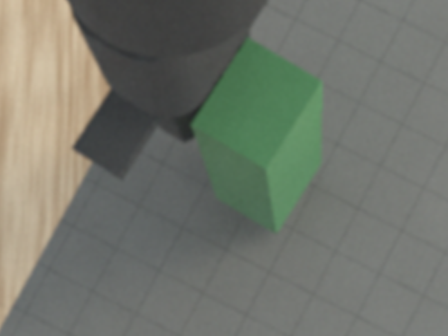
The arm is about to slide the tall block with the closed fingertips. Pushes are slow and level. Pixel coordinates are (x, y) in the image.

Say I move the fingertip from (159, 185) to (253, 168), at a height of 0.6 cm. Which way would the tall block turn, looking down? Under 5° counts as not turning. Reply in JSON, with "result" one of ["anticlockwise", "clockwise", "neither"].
{"result": "neither"}
